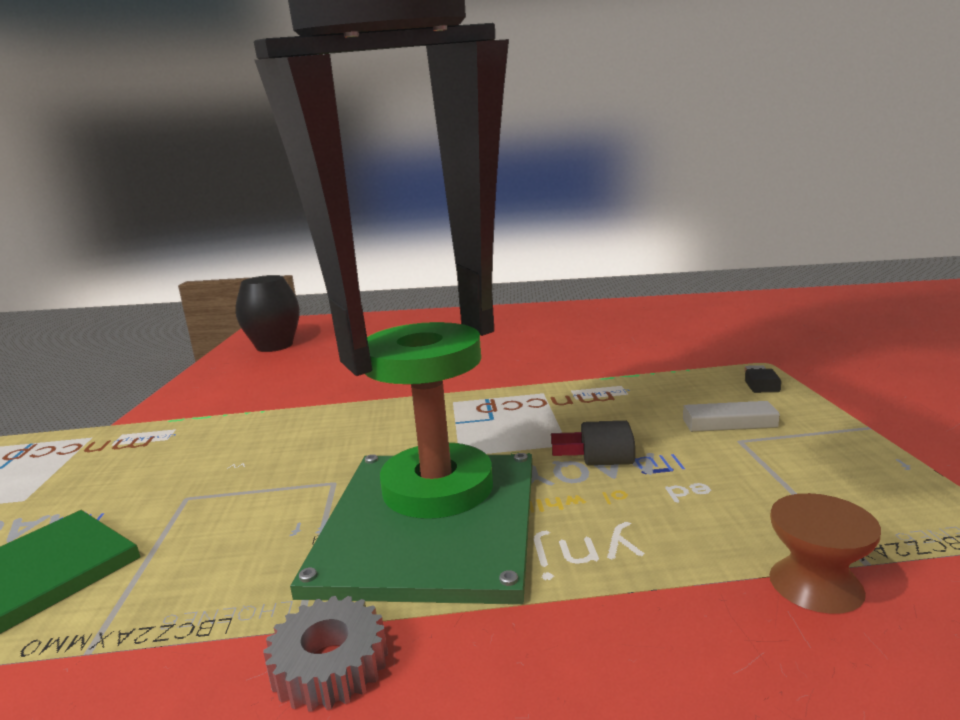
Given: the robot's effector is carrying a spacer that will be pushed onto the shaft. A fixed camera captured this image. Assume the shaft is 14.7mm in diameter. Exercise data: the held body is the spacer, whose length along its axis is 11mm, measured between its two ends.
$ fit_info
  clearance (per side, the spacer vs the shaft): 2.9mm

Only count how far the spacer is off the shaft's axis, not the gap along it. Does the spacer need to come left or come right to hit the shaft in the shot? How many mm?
Right, 1.2 mm
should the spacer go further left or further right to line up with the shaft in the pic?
further right
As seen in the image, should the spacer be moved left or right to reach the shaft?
Right
